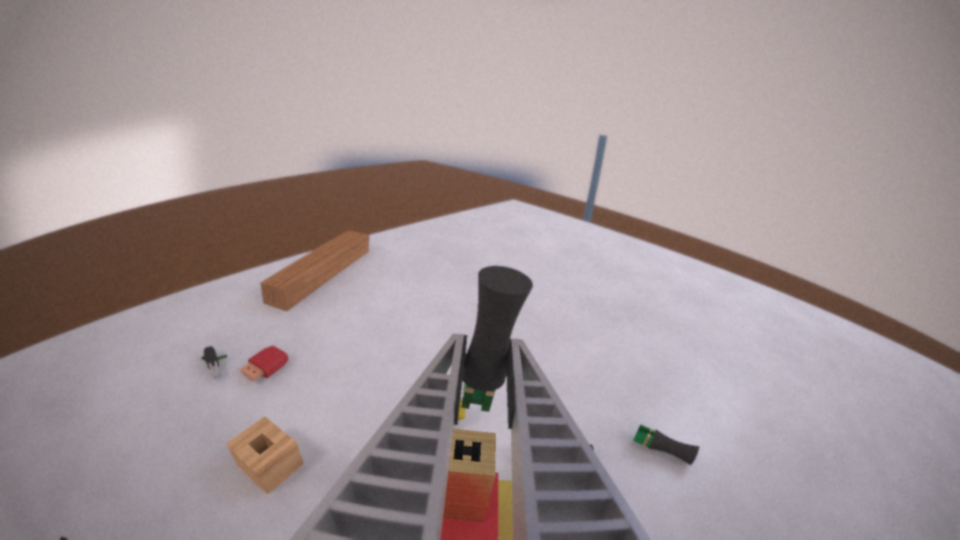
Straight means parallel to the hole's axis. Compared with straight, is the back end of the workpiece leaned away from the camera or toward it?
Toward the camera
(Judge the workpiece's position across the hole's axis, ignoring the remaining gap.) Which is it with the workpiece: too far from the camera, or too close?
Too close to the camera, 2 mm.
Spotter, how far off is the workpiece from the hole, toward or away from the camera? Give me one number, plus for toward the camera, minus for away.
+2 mm
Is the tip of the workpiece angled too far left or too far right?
Too far left
